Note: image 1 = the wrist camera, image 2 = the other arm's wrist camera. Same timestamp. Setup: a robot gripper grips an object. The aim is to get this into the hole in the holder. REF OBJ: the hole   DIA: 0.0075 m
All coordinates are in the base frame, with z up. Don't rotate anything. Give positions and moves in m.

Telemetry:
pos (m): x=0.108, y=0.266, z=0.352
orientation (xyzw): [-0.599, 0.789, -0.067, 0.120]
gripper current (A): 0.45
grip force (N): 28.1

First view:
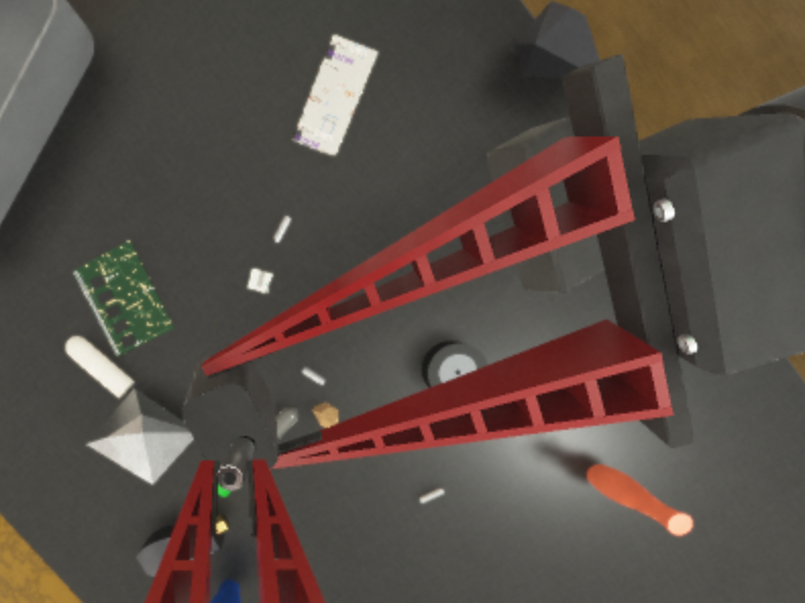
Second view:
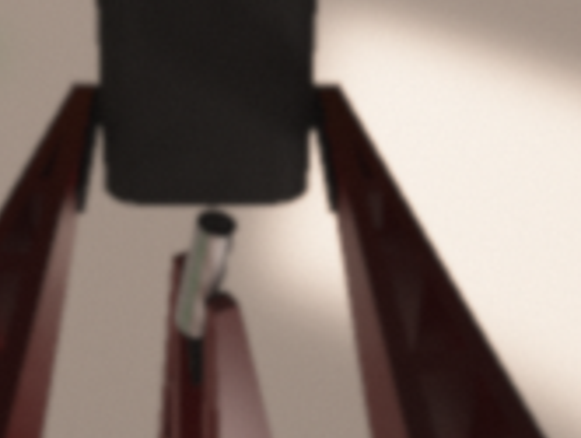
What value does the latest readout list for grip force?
28.1 N
